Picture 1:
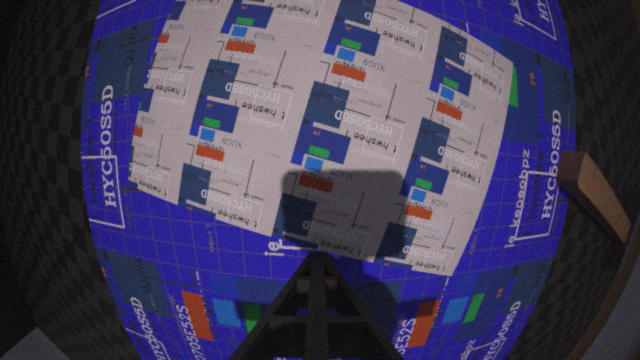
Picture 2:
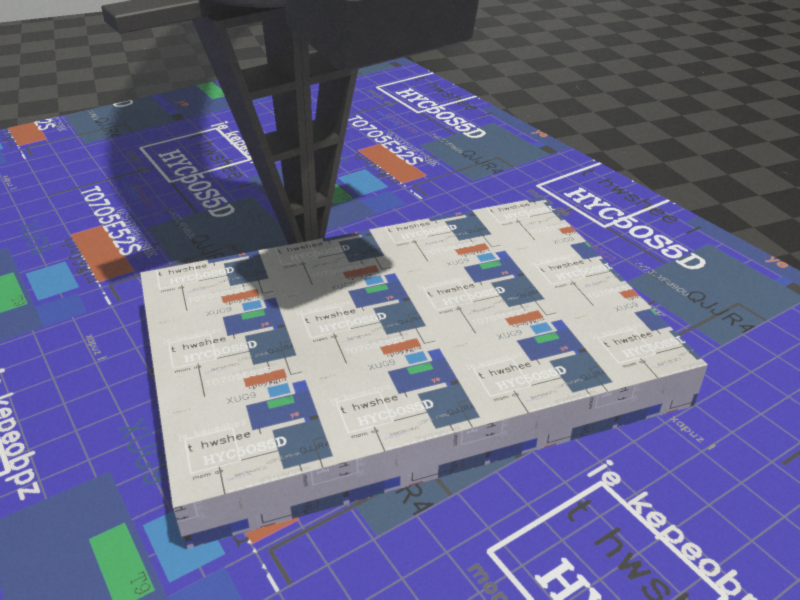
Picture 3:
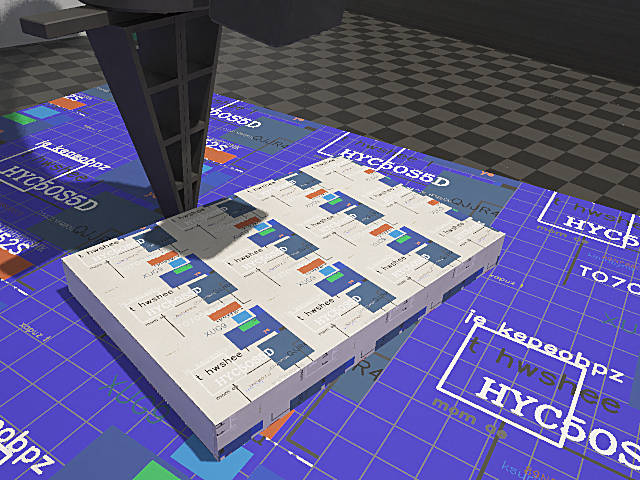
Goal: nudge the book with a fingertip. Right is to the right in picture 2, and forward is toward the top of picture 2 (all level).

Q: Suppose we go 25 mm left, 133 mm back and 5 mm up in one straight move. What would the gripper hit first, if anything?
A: The book
